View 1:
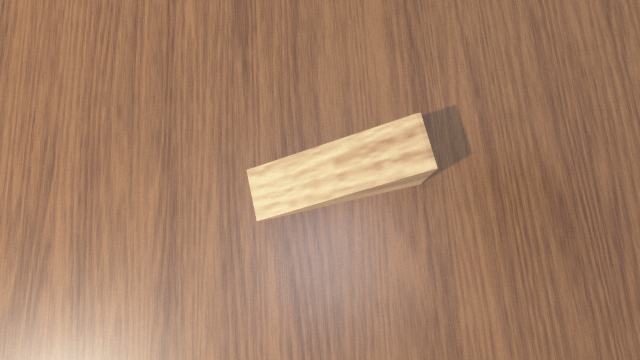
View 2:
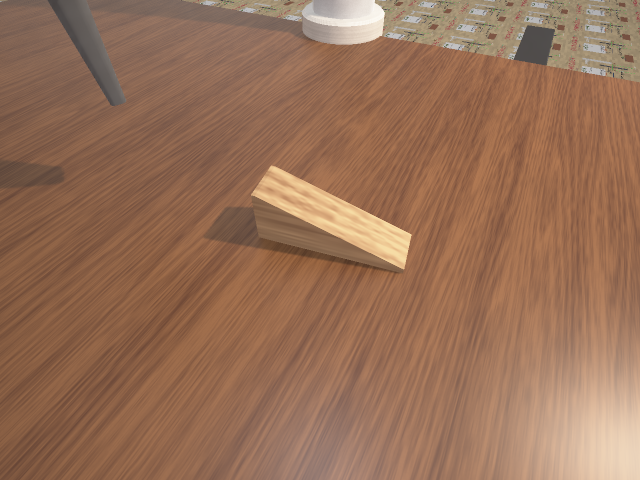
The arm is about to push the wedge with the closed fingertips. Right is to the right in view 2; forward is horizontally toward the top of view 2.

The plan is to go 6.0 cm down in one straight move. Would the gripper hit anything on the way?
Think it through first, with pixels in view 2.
Path of the gripper's tip: [116, 99] to [156, 188]
Height above the table: 5.2 cm to -0.8 cm
After 5.2 cm, a finger hits the table at [145, 179].
Answer: Yes
